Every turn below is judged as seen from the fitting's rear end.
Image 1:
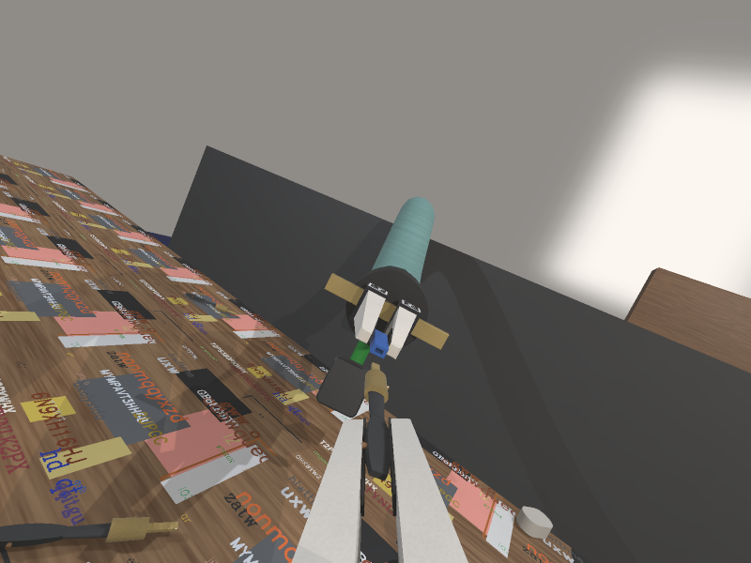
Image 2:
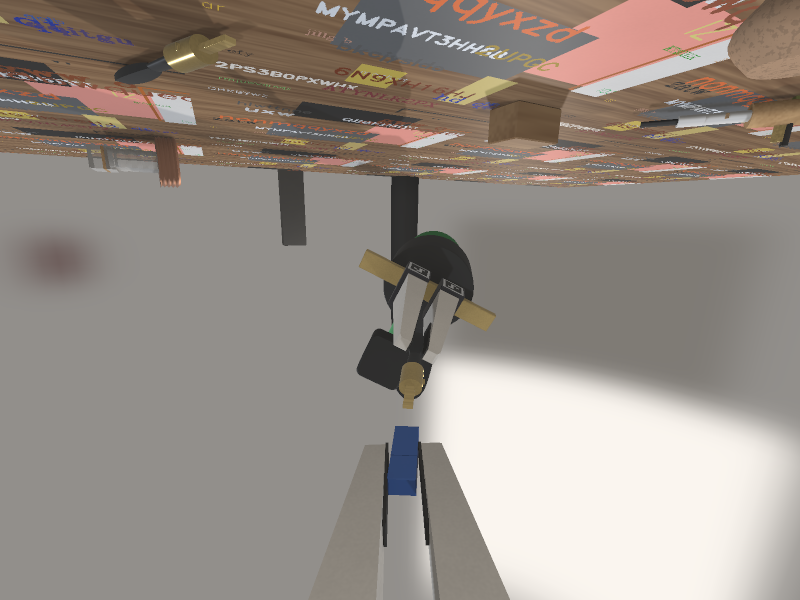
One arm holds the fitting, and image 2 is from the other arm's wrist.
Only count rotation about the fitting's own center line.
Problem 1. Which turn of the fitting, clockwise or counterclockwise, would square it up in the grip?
counterclockwise
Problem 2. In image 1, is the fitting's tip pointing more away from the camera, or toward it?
away
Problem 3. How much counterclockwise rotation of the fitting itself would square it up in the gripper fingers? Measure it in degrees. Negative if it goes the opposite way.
24.4
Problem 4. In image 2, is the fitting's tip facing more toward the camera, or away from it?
toward
